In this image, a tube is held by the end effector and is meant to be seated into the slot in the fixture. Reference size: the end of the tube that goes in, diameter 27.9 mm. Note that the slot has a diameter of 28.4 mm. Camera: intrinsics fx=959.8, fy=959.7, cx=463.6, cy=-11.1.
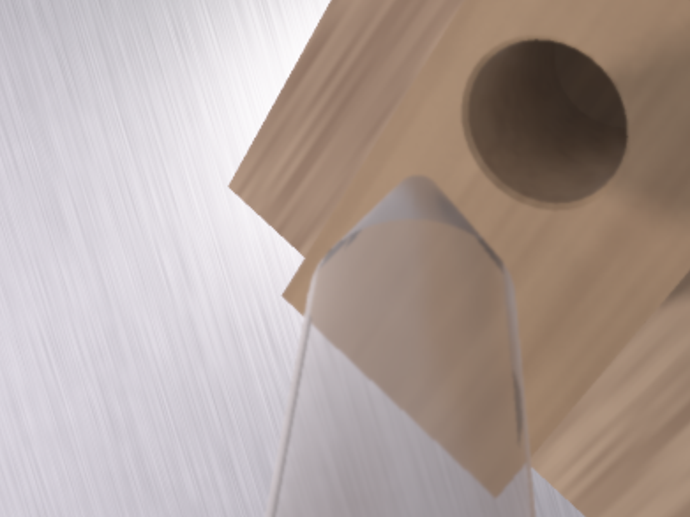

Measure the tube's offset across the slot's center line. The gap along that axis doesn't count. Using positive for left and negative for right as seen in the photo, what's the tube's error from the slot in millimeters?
+15 mm
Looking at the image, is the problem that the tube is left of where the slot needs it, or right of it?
It's left of it.
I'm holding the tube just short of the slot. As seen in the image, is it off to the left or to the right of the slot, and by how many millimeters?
To the left, 15 mm
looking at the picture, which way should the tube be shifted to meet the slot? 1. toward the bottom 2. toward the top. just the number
2
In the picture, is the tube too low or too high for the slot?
It's too low in the picture.
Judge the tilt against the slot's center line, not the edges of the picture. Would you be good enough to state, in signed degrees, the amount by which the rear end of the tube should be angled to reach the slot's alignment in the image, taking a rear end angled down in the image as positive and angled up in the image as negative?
-13°
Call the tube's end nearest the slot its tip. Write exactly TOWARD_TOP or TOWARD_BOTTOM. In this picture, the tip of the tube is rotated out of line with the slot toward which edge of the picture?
TOWARD_TOP
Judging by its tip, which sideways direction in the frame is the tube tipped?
Left
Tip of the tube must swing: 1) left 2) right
2
